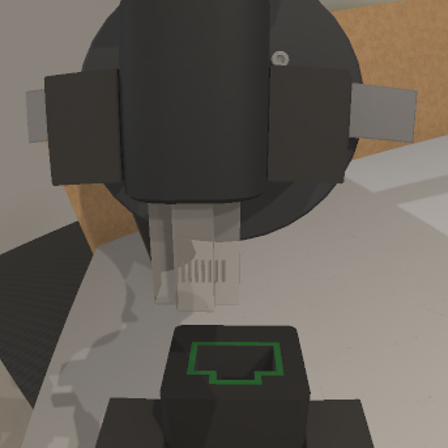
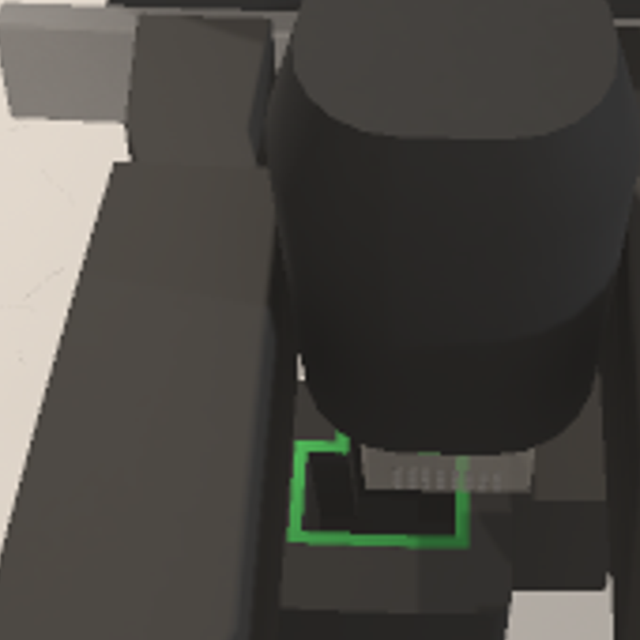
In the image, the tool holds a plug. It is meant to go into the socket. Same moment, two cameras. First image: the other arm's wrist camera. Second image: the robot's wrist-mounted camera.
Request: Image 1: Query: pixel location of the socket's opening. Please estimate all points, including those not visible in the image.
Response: [235, 357]
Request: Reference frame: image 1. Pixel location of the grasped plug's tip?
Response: [198, 294]
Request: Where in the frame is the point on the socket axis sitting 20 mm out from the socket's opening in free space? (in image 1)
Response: [236, 231]
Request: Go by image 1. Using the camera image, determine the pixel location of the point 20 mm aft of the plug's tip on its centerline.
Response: [195, 153]
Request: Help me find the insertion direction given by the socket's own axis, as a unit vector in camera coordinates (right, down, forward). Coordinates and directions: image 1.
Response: [-0.01, 0.88, 0.47]
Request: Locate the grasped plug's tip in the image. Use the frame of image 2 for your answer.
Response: [447, 451]
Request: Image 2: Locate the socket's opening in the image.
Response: [379, 494]
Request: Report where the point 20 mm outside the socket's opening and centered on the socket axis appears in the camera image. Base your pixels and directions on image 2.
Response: [368, 382]
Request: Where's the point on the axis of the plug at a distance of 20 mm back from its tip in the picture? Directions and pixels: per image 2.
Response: [449, 316]
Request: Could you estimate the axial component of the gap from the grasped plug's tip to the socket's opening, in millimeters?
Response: 10.3
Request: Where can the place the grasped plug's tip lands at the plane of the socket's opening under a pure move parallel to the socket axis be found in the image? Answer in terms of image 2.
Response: [447, 502]
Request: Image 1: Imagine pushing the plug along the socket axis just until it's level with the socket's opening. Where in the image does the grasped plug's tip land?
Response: [200, 355]
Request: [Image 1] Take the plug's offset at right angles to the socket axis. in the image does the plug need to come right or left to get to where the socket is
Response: right
